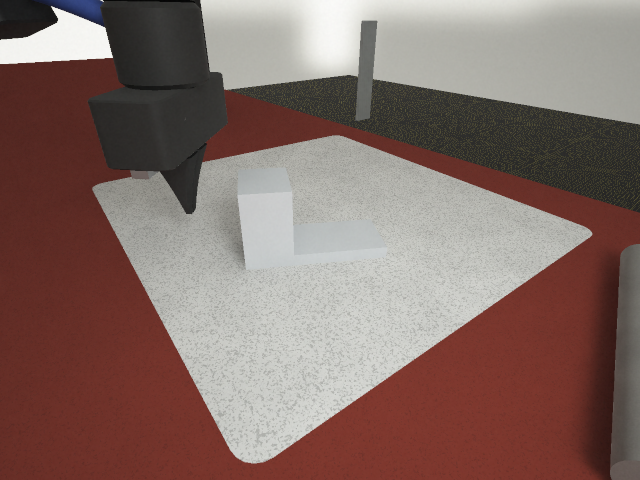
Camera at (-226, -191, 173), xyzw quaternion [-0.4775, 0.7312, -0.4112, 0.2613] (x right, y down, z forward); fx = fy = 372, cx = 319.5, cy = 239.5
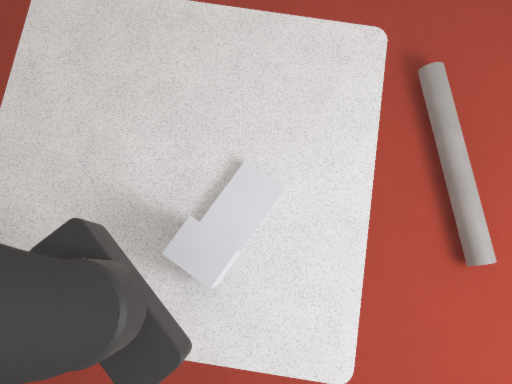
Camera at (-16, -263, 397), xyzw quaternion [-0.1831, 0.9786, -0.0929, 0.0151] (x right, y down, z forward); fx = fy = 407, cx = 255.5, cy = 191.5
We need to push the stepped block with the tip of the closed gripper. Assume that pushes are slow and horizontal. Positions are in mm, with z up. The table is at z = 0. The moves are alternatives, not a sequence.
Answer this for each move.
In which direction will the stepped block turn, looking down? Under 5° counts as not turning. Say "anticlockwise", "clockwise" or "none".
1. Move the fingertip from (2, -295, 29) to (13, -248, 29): clockwise
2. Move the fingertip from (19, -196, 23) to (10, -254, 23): anticlockwise
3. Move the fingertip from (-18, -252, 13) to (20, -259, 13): clockwise
